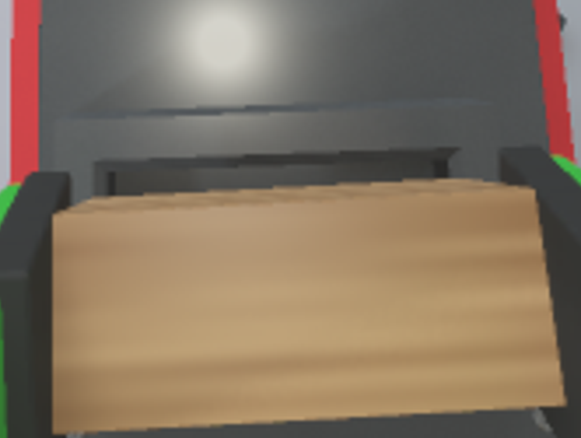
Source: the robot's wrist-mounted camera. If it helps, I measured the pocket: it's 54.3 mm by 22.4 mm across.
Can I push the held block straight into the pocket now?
Not yet. Tilt the held block's tail end 5° toward the bottom of the picture, pivoting on its leading end. Move the held block 0.8 mm right. Then guide it straight in.
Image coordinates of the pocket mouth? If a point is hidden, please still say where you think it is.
[281, 244]
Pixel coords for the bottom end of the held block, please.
[282, 267]
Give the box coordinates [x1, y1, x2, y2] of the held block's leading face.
[92, 178, 481, 362]
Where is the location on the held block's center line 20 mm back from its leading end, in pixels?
[291, 286]
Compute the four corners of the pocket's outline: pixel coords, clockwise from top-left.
[105, 173], [450, 161], [464, 317], [106, 330]
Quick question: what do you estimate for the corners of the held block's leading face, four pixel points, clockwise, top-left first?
[92, 198], [461, 178], [481, 340], [94, 362]
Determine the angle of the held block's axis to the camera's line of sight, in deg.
7°
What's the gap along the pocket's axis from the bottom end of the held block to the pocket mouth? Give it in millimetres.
Can't tell exactly when looking along the axis: about 10 to 29 mm. A look from the side would help.
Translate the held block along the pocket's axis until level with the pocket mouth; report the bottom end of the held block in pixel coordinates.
[276, 245]
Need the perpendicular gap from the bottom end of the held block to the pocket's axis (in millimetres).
0.8 mm
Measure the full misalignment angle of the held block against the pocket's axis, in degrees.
5°
